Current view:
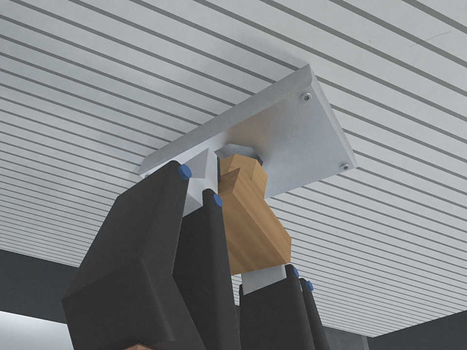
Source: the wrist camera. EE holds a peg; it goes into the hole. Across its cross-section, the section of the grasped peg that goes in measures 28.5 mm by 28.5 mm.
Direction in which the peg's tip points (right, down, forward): [0.20, -0.58, 0.79]

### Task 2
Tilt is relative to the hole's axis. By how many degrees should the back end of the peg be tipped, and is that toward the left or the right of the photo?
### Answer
7°, toward the right.

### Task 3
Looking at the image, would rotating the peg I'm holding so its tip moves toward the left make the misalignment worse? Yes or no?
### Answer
No
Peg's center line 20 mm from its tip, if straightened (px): (237,204)
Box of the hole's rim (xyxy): [210, 144, 262, 182]
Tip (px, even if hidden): (240,175)
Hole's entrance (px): (236,164)

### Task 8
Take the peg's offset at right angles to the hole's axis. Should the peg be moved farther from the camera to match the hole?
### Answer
No
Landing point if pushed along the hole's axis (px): (241,167)
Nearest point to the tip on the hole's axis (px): (234,173)
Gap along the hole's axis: 7 mm

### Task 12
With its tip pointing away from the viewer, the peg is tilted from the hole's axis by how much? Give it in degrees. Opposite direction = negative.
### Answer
+9

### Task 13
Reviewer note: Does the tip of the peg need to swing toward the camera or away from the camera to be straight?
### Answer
The tip needs to swing 9° toward the camera.

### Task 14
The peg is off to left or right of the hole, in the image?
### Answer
Right

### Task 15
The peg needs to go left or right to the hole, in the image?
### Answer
Left
